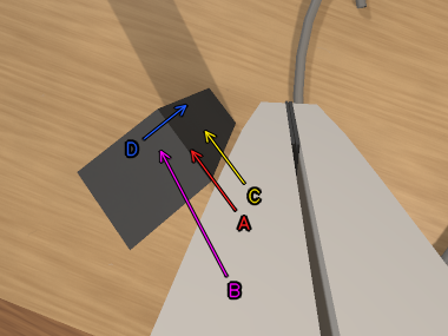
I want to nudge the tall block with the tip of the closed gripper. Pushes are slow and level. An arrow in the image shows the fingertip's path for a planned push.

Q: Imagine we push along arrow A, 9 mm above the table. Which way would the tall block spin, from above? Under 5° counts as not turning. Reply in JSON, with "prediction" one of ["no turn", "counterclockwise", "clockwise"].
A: {"prediction": "clockwise"}
